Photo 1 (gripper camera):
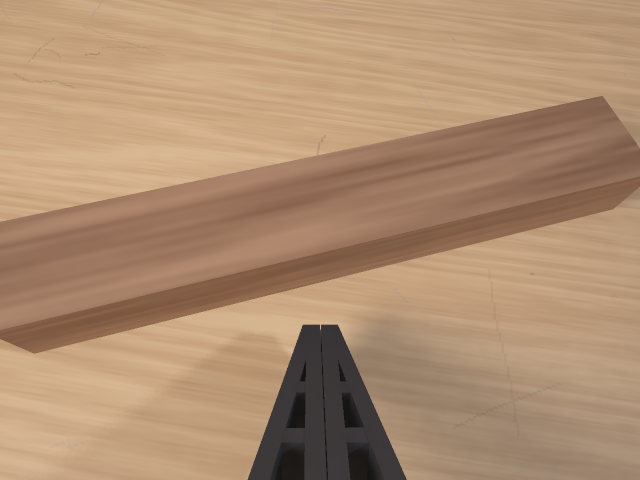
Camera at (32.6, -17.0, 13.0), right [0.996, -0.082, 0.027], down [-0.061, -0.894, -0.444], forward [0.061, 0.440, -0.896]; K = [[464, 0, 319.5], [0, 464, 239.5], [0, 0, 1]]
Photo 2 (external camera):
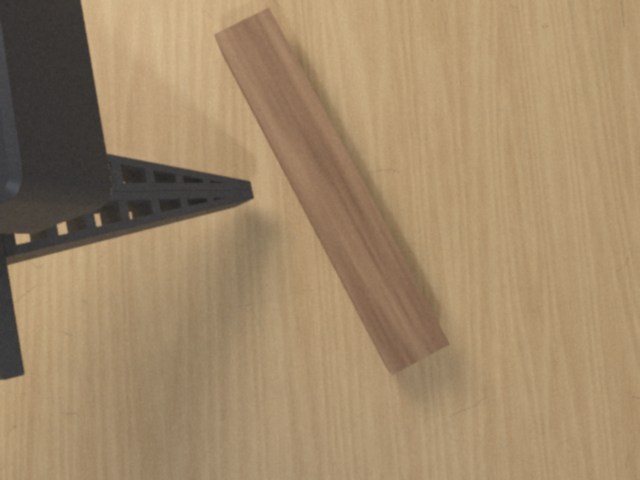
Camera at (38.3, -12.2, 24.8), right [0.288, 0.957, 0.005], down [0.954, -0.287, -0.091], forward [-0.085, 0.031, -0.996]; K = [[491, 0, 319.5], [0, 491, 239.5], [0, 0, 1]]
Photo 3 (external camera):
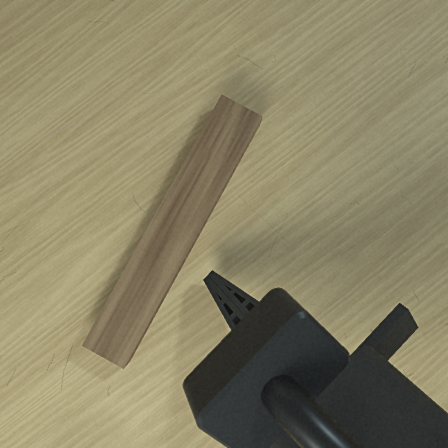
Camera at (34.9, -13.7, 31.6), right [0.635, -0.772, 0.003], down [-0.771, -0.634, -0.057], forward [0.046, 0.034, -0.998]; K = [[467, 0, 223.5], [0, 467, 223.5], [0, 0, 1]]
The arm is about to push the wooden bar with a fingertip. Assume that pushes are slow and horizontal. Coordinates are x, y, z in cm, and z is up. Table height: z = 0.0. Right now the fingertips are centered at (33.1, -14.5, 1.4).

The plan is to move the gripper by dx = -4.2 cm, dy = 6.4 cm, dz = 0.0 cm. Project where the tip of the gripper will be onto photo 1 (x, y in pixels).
(165, 152)

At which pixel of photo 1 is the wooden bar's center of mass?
(338, 215)

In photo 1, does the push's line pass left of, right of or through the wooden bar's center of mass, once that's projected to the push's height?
Left of it

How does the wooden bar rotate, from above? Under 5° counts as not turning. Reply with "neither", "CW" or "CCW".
CW
